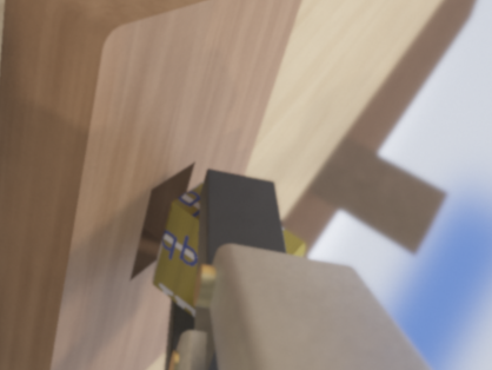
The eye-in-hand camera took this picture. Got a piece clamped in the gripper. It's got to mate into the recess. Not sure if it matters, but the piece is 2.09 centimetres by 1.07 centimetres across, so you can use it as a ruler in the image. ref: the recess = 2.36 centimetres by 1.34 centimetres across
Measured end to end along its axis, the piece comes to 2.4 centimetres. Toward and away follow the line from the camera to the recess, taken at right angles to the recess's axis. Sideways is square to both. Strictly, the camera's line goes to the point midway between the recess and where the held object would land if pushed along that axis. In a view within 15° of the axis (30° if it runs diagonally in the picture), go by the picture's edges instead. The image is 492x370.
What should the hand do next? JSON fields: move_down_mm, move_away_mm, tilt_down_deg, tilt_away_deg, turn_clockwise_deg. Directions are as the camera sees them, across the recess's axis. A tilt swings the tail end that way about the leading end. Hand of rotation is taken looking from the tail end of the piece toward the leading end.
{"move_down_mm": 0.3, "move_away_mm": 0.3, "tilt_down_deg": 0, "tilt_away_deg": 0, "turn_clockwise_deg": 0}
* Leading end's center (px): [176, 229]
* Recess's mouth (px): [162, 221]
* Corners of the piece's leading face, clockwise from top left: [171, 202], [201, 182], [180, 253], [152, 276]
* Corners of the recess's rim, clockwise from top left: [151, 189], [195, 161], [171, 248], [129, 281]
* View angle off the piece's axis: 69.5 degrees
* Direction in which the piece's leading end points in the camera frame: [-0.79, -0.45, 0.41]
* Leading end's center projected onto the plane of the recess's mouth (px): [162, 220]
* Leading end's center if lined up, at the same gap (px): [176, 231]
